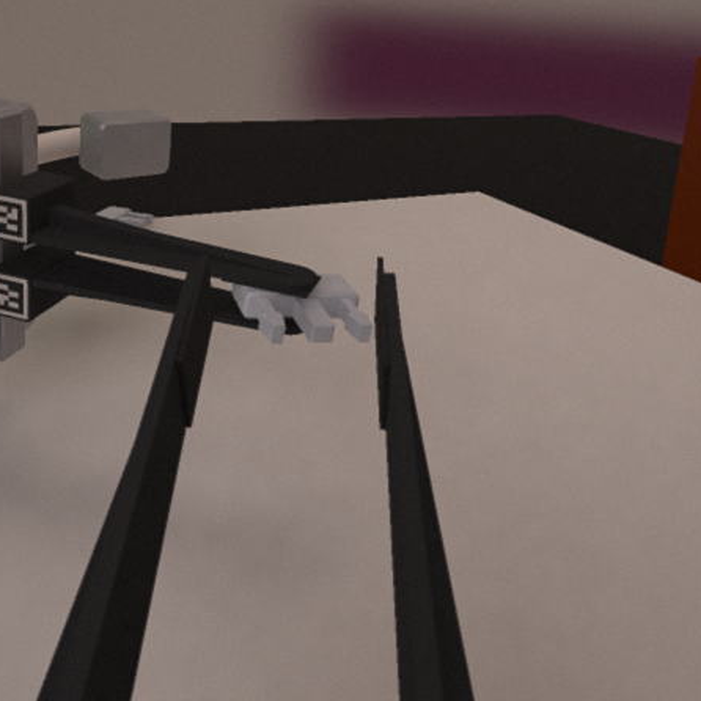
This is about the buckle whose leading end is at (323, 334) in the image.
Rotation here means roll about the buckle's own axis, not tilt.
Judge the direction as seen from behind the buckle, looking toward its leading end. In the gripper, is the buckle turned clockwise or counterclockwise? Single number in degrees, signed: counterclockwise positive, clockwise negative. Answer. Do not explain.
5
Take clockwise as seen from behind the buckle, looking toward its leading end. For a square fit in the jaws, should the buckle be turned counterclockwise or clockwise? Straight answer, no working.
Clockwise
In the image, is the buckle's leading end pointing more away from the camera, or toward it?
Toward
